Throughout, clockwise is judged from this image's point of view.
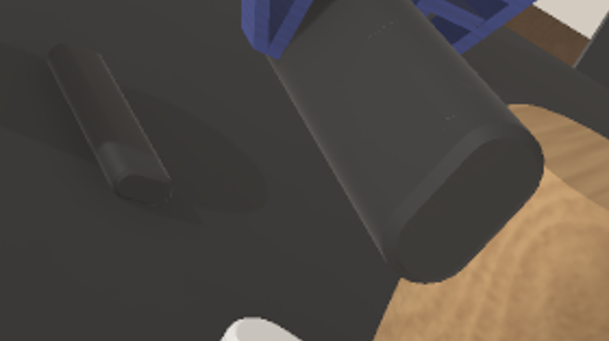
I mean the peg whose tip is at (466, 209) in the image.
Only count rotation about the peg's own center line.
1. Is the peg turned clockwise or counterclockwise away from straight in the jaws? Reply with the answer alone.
Clockwise
